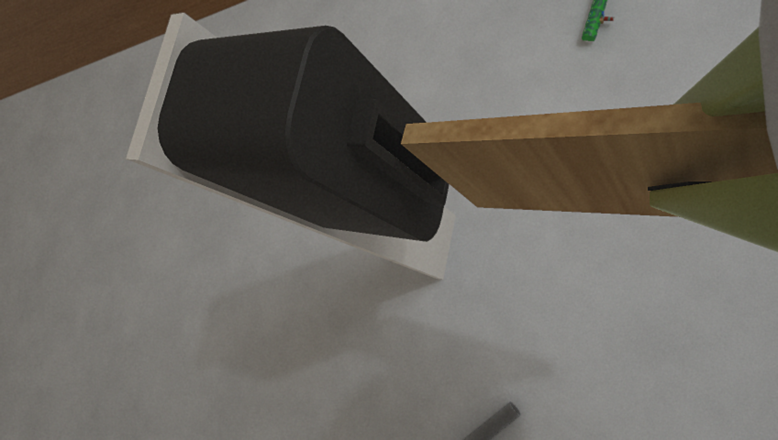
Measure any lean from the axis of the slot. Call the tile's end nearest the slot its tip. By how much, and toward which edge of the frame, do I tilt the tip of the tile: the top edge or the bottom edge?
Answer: 3° toward the top edge
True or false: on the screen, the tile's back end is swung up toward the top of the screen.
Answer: True
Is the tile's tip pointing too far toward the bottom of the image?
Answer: Yes
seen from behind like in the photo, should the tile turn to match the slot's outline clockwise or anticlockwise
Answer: anticlockwise
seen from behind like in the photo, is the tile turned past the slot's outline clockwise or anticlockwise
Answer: clockwise
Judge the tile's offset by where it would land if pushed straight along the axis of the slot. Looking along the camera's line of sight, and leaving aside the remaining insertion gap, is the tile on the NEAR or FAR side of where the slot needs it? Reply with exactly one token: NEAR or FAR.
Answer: FAR
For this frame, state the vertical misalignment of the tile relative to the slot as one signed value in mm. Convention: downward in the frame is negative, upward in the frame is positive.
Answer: -2.8 mm
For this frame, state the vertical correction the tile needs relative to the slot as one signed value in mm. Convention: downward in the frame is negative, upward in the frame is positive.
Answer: +2.8 mm
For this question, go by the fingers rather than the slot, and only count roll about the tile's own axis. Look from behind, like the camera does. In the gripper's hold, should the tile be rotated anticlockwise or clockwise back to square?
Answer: It should be rotated anticlockwise by 19 degrees.
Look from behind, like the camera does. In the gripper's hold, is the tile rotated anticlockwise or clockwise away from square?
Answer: It's rotated clockwise by 19 degrees.
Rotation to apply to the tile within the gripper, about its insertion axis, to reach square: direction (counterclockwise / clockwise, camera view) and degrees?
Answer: counterclockwise, 19°
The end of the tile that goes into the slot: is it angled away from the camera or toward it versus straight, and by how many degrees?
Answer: Away from the camera, 7°
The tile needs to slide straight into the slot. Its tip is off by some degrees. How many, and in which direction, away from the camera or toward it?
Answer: 7 degrees, away from the camera.
